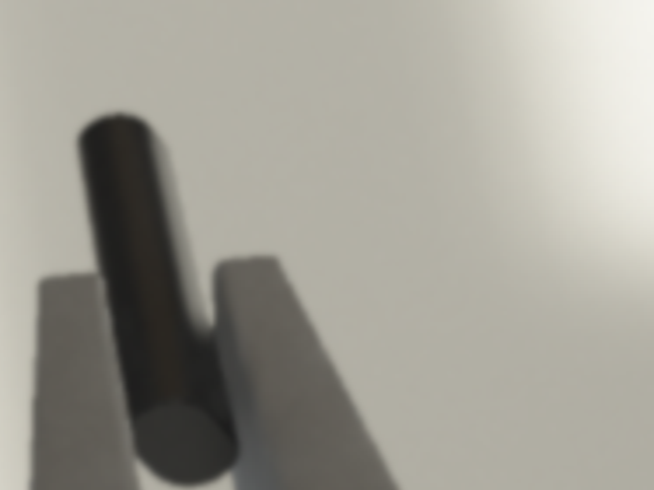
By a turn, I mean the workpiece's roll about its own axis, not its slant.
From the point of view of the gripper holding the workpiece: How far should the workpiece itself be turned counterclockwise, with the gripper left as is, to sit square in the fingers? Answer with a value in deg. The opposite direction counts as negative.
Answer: -28
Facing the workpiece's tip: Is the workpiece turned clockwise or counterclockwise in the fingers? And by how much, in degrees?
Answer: 28° clockwise
